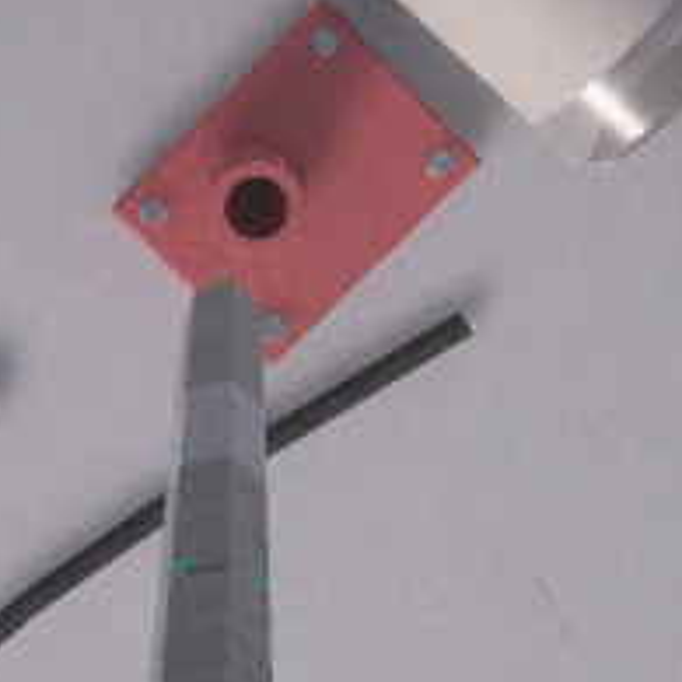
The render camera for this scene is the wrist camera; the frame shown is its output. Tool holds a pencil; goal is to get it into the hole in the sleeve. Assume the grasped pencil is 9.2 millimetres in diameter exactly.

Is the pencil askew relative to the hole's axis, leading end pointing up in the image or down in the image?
up
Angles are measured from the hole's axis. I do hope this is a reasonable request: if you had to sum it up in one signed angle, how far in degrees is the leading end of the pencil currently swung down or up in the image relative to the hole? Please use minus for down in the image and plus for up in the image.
+9°
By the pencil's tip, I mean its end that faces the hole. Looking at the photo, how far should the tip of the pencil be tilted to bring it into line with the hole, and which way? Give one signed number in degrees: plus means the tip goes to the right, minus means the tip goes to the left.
-2°
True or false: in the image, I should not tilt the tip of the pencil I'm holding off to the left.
False
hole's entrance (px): (256, 208)
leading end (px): (224, 273)
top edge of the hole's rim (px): (256, 175)
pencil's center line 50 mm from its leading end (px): (218, 435)
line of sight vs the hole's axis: 7°
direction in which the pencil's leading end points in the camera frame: [-0.02, -0.33, 0.94]
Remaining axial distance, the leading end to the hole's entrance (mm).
Unclear from nearly end-on: about 52 to 81 mm. A look from the side would settle it.
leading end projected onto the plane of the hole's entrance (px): (213, 208)
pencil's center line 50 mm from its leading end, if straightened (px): (237, 356)
